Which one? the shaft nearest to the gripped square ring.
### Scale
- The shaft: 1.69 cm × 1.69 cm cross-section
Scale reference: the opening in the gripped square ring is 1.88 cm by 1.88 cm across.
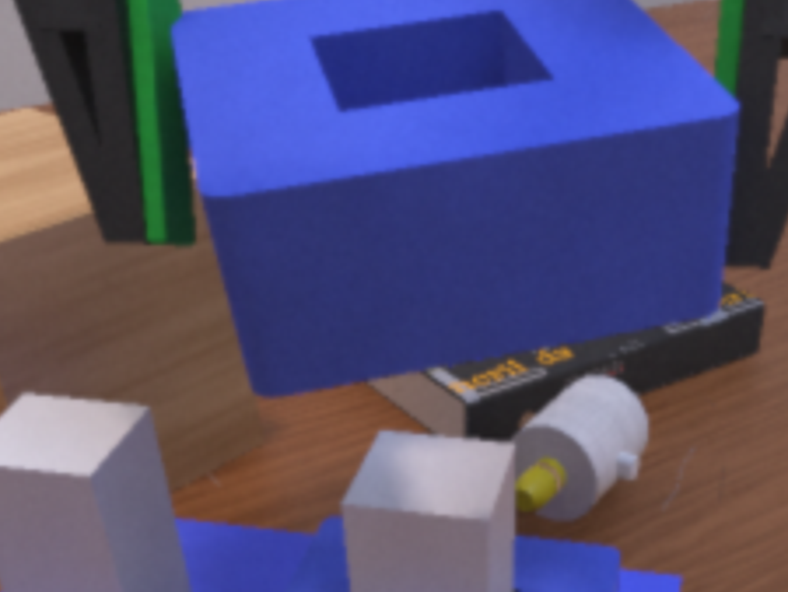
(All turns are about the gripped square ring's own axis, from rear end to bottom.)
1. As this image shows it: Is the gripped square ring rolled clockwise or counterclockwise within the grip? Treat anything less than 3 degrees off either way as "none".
counterclockwise
